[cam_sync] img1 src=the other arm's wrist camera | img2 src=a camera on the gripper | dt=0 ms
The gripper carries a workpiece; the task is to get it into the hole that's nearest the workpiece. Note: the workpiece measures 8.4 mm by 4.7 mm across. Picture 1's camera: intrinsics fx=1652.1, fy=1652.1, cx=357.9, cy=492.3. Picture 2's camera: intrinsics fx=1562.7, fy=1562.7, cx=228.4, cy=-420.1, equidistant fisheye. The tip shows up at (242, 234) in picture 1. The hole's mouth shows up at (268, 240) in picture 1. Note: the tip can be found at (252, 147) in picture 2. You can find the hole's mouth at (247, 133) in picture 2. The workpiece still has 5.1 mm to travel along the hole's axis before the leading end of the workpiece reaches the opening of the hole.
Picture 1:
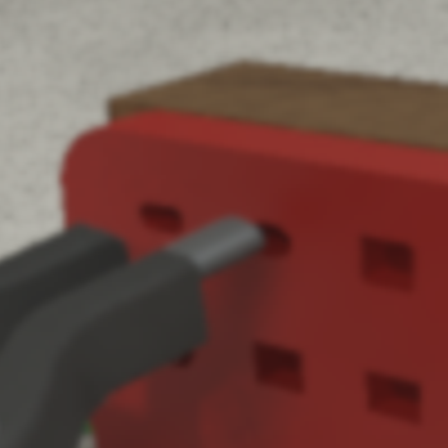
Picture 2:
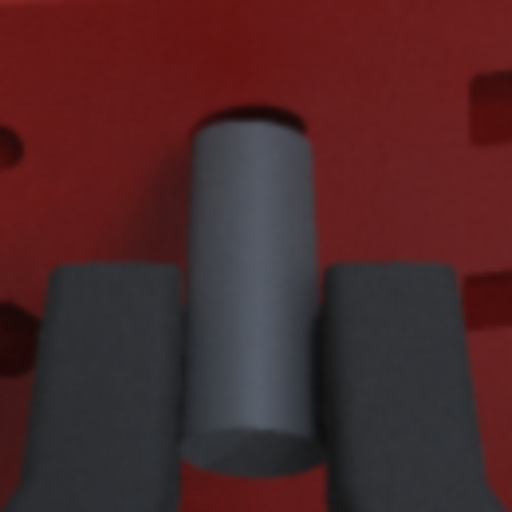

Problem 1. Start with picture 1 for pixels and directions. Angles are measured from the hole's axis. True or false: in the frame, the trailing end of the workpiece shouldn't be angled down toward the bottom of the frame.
True
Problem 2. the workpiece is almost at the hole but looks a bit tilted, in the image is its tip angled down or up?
its tip is angled up.
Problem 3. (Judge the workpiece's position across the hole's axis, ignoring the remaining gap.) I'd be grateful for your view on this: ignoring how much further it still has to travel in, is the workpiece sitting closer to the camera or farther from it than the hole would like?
closer
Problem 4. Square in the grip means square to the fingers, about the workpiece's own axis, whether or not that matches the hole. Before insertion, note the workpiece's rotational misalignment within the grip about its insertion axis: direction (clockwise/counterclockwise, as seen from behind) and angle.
Clockwise, 6.3°
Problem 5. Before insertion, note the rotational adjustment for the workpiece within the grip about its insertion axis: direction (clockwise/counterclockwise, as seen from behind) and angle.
Counterclockwise, 6.3°
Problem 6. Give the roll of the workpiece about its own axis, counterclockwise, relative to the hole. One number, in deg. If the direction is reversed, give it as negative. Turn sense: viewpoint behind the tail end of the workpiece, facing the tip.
-8.6
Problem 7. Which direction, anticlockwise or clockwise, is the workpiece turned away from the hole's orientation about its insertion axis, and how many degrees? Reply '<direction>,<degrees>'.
clockwise,8.6
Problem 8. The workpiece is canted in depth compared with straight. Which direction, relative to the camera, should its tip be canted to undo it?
Away from the camera
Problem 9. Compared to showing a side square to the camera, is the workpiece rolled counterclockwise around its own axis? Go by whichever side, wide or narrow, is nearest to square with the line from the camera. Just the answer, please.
No
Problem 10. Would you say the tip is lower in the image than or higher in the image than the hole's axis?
Higher
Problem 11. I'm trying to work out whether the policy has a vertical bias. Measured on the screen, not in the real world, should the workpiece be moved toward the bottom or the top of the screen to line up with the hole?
Bottom
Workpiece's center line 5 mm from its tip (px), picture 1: (215, 247)
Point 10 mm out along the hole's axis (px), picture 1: (219, 259)
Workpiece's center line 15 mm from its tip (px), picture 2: (252, 300)
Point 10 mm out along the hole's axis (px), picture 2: (258, 213)
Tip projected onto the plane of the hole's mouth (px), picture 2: (247, 108)
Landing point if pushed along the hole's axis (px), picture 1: (267, 224)
